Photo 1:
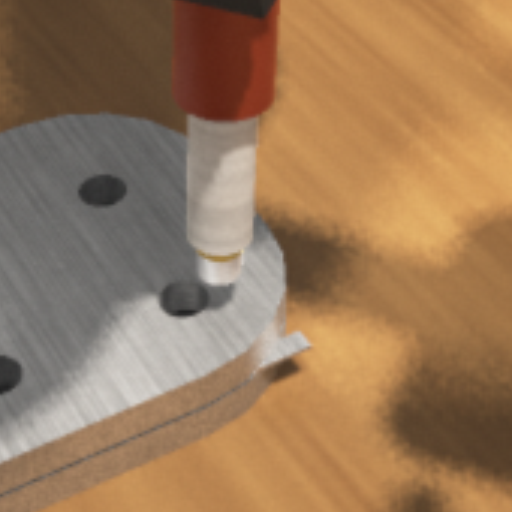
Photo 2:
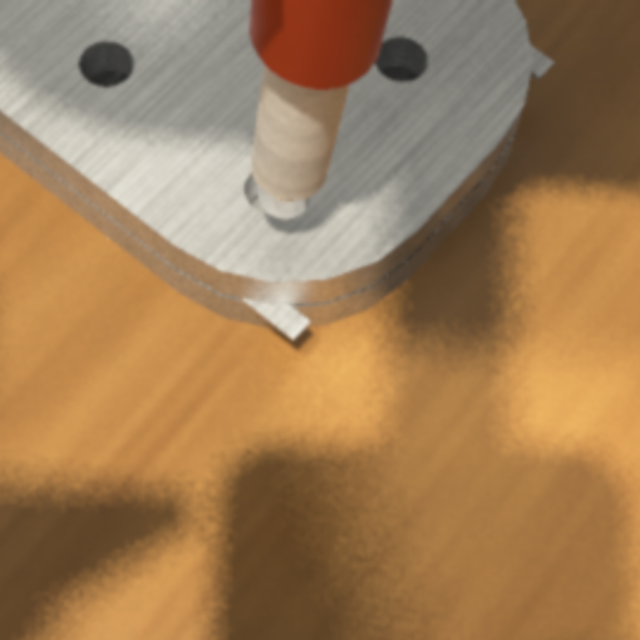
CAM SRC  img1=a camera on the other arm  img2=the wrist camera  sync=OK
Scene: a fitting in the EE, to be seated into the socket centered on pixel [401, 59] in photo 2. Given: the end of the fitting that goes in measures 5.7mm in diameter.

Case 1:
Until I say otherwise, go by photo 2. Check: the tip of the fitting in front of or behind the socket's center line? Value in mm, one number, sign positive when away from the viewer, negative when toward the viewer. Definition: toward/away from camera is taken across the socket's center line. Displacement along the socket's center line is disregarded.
-23.8
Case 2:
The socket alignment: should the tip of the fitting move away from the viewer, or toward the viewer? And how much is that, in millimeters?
23.8 mm away
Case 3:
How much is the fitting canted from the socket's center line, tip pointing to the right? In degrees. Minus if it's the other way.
-6
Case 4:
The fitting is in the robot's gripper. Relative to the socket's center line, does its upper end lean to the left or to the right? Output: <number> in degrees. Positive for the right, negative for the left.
6
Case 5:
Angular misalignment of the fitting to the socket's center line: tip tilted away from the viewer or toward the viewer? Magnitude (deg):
1 degree away
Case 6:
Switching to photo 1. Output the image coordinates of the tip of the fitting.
(218, 271)
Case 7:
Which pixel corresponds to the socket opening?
(102, 190)
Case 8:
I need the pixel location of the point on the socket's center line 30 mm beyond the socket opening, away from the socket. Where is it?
(84, 9)
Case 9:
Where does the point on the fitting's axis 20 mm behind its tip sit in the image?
(222, 139)
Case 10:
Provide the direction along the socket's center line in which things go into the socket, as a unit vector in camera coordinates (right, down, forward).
[0.01, 0.76, 0.64]
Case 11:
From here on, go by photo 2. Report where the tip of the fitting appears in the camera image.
(283, 197)
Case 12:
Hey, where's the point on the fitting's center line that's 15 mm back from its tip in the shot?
(299, 112)
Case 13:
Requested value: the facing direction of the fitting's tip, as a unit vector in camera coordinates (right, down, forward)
[-0.15, 0.26, 0.95]
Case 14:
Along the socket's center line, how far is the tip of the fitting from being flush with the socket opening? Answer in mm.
5.2 mm
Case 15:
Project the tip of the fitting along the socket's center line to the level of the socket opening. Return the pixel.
(282, 223)
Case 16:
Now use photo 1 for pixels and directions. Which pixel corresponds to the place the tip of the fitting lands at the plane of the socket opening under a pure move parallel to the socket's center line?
(219, 300)
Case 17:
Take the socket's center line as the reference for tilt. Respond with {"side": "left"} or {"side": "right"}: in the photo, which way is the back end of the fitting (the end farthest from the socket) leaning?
{"side": "right"}
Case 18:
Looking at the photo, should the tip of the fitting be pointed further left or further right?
It should be pointed further right.
